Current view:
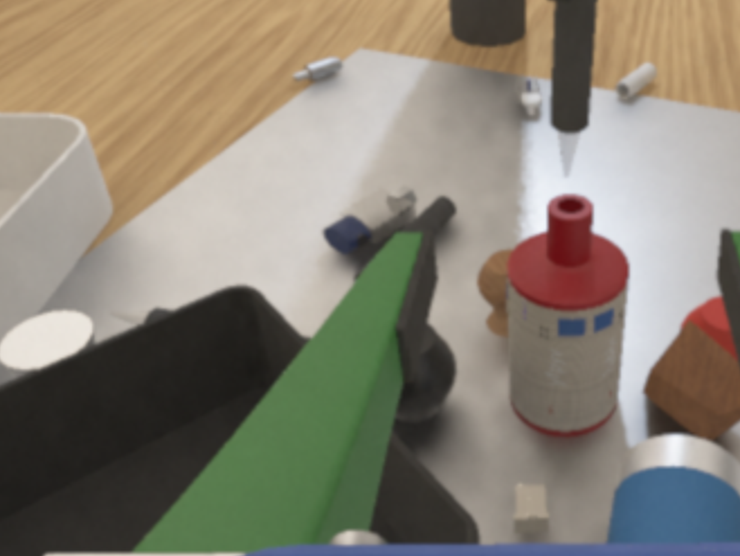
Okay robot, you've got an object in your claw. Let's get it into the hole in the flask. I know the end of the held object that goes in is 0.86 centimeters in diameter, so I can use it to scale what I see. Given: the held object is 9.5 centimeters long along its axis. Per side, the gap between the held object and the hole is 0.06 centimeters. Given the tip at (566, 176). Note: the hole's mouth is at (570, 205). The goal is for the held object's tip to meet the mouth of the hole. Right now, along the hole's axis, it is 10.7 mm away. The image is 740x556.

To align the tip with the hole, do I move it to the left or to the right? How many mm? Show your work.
Tip at (566, 176), hole at (570, 205)
Gap along the axis ≈ 10.7 mm
Pushed straight in, it lands at (565, 202)
Its miss has a component of 5.2 px to the left
Scale that way ≈ 2.84 px/mm
Offset = 5.2 / 2.84 = 1.8 mm
Final answer: Right, 1.8 mm
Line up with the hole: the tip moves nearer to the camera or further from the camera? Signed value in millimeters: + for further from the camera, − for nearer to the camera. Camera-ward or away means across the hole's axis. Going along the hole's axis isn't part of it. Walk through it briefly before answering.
Tip at (566, 176), hole at (570, 205)
Gap along the axis ≈ 10.7 mm
Pushed straight in, it lands at (565, 202)
Its miss has a component of 2.9 px further from the camera
Scale that way ≈ 1.59 px/mm
Offset = 2.9 / 1.59 = 1.8 mm
Final answer: -1.8
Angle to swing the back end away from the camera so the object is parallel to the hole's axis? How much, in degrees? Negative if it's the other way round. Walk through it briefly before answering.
If it were straight, the object would be seen about 58° from end-on
It's seen about 58° from end-on
Its back end leans 58 - 58 = 0°
Final answer: 0
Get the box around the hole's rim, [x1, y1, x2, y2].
[556, 198, 584, 213]
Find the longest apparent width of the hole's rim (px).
28 px
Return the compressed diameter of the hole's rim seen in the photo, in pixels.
16 px
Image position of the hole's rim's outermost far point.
(570, 198)
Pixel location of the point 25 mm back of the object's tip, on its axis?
(569, 112)
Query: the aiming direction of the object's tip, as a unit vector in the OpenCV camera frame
[-0.05, 0.82, 0.57]
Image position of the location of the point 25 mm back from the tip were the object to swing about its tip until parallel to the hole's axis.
(568, 112)
